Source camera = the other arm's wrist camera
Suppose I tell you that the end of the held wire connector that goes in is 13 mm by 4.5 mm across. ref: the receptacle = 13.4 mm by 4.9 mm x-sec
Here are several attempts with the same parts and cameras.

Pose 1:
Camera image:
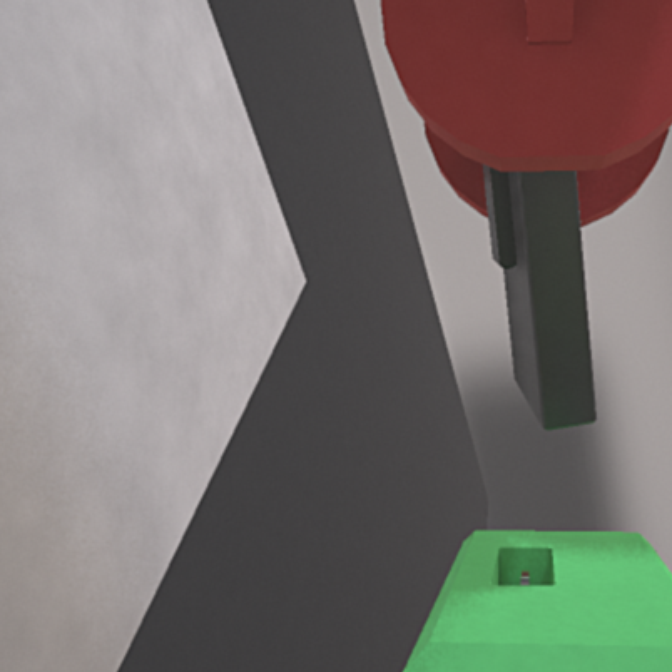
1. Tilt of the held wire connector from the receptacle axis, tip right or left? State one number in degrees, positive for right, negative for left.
4
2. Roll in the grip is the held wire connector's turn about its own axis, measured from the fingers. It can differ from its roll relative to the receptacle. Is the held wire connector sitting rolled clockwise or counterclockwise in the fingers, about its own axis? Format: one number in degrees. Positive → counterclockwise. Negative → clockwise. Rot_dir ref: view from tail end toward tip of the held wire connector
10
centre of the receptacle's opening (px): (524, 564)
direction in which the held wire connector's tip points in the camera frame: [0.10, 0.98, 0.15]
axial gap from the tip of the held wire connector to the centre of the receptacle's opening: 13 mm

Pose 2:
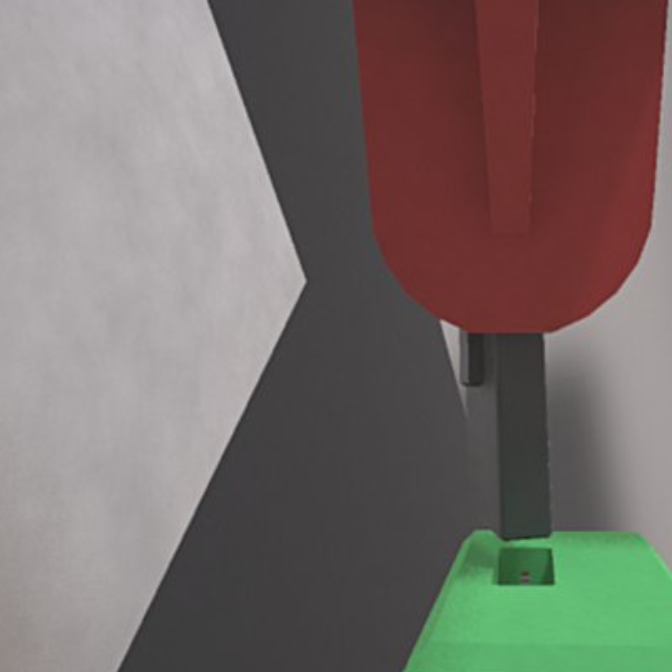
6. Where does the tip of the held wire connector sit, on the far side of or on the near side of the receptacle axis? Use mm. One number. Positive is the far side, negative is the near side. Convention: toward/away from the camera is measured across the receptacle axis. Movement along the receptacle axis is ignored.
4
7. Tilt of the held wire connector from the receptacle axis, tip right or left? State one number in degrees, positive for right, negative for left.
1
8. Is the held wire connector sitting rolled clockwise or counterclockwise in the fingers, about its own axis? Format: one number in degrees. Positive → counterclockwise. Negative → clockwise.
17
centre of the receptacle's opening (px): (524, 564)
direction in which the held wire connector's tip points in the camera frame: [0.03, 0.98, -0.18]
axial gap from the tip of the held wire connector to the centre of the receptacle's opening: 2 mm
